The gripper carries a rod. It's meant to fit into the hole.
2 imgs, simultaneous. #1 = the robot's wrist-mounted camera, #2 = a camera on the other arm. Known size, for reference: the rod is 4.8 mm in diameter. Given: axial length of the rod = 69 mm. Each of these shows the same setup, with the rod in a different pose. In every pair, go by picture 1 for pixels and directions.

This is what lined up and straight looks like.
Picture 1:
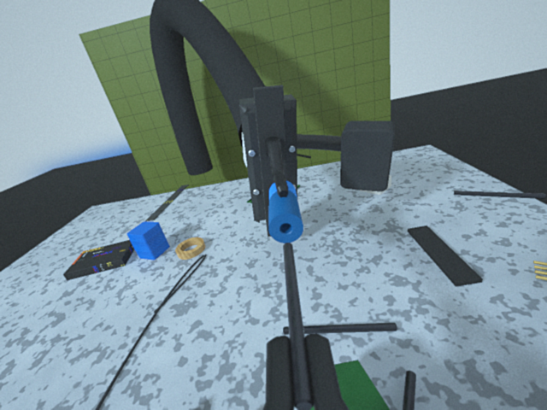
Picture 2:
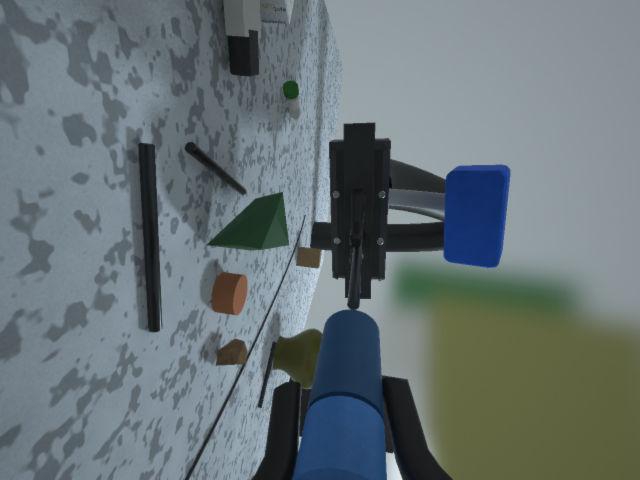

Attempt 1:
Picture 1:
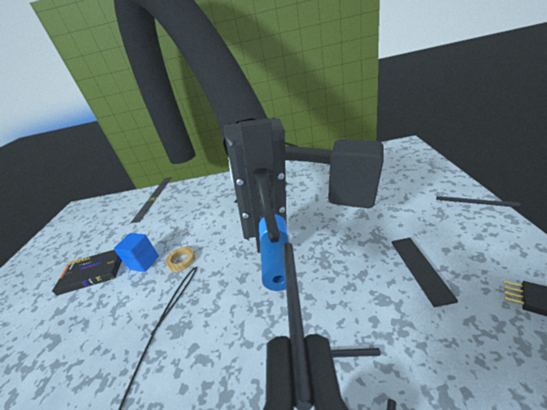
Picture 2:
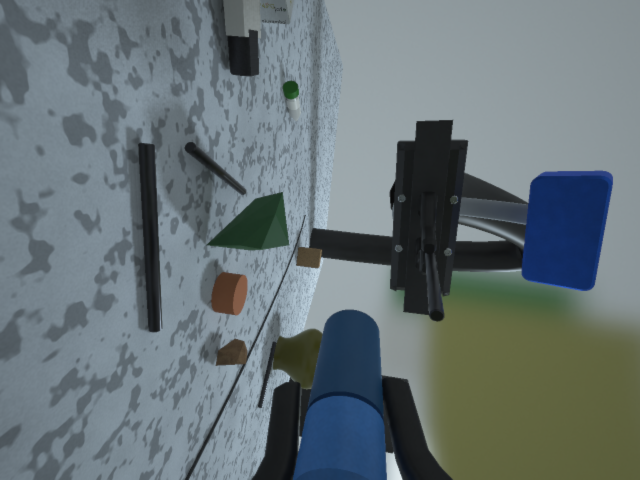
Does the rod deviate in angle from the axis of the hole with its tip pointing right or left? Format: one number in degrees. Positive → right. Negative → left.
3
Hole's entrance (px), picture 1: [278, 280]
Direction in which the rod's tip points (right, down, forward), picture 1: [-0.01, -0.43, 0.90]
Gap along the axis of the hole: 3.8 mm

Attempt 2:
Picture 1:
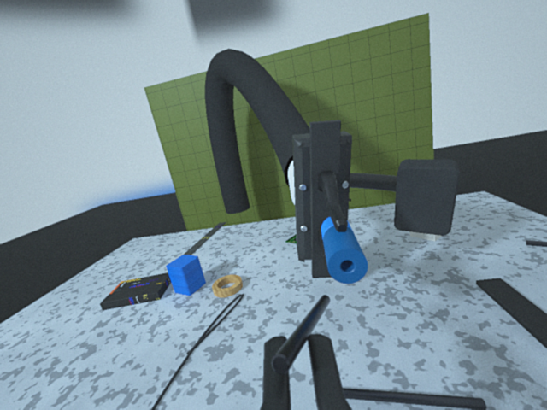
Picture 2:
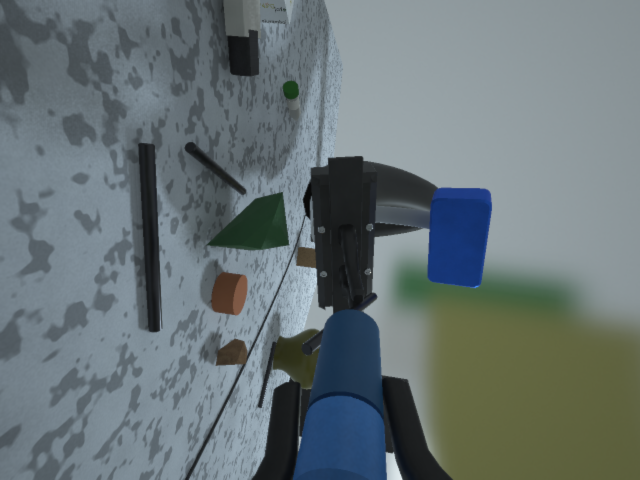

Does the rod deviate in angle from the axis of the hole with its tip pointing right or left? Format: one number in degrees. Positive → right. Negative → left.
9
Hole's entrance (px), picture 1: [347, 266]
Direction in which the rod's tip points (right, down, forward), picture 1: [0.34, 0.10, 0.93]
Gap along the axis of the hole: 2.5 mm
